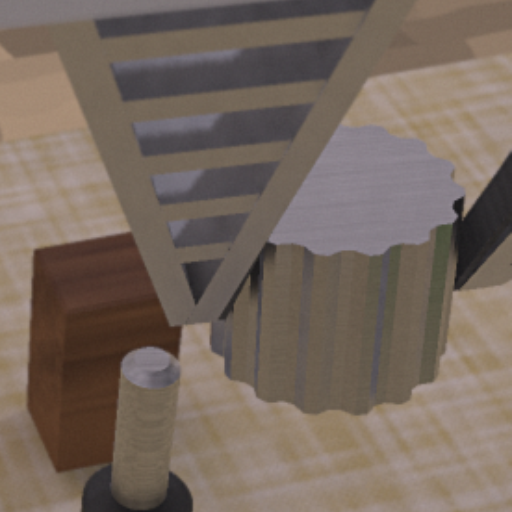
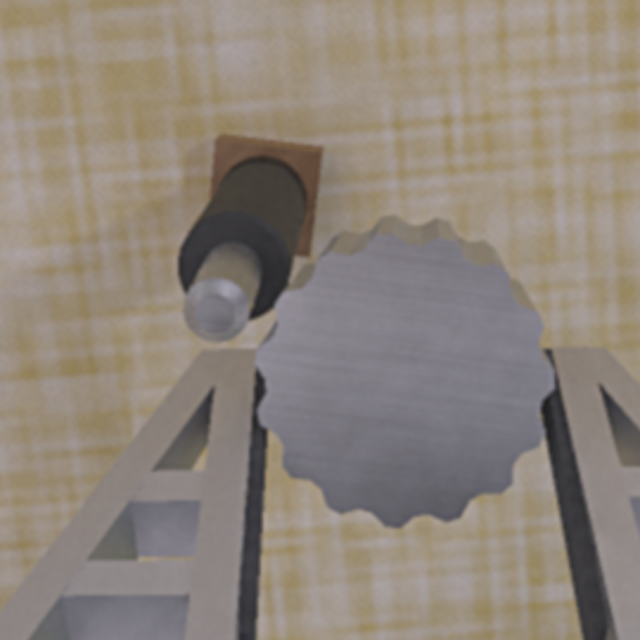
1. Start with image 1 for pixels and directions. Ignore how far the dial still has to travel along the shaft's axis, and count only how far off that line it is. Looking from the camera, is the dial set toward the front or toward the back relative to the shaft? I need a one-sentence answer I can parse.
It is set toward the back.
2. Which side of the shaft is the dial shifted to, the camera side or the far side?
The far side, 5.2 mm.
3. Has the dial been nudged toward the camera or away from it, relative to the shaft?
Away from it
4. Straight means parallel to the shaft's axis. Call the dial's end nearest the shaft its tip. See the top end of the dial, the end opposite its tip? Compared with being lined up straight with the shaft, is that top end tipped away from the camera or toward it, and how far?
Away from the camera, 3 degrees.
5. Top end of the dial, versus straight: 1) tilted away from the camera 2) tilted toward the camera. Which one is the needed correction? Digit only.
2
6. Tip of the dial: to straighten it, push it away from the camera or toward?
Away
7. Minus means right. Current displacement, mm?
-18.2 mm
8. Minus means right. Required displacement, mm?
18.2 mm
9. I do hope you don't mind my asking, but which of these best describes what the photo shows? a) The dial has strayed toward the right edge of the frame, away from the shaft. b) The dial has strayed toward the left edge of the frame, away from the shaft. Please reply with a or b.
a
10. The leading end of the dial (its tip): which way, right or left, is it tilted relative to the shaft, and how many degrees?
Right, 4°
